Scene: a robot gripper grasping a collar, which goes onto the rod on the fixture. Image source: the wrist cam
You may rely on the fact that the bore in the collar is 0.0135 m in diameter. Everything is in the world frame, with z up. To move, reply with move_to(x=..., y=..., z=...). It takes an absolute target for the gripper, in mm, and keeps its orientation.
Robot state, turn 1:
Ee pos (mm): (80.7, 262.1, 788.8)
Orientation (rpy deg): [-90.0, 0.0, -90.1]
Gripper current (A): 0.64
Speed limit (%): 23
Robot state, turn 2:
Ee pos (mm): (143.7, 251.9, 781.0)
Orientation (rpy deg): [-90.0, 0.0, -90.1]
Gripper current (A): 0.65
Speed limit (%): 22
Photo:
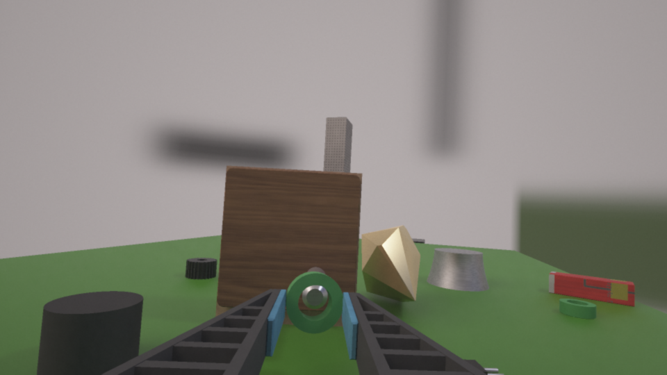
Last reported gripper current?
0.65 A
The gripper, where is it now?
(143.7, 251.9, 781.0)
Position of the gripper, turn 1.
(80.7, 262.1, 788.8)
